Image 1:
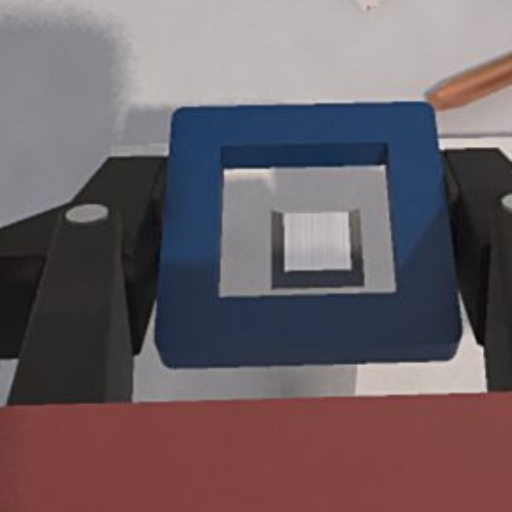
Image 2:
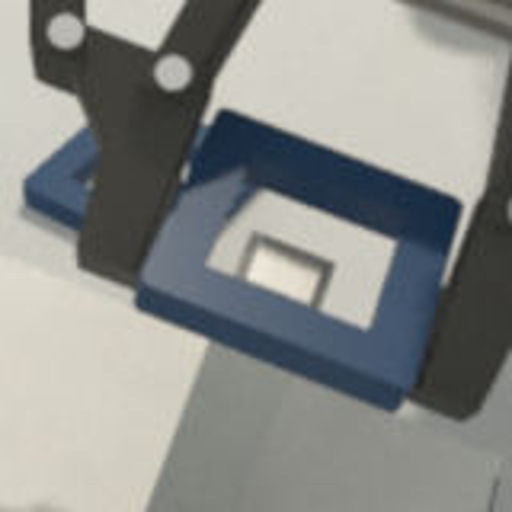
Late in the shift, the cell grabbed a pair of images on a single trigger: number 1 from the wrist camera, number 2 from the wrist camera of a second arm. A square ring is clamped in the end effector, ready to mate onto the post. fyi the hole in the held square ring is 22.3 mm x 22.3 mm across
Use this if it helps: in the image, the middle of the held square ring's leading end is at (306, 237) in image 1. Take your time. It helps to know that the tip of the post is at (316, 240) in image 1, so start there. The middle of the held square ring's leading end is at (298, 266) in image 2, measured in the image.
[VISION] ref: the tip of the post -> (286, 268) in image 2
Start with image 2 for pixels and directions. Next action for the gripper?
It's lined up and straight, so slide it straight on.
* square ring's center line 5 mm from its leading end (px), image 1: (305, 217)
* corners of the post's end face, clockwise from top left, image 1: (283, 213), (348, 212), (351, 269), (284, 270)
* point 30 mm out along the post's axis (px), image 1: (316, 97)
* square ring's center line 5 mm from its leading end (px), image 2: (308, 241)
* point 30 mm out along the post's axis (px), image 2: (351, 107)
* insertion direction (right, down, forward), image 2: [-0.21, 0.71, 0.67]
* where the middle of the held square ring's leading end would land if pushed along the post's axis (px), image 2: (296, 271)
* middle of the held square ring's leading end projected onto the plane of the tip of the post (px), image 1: (306, 241)
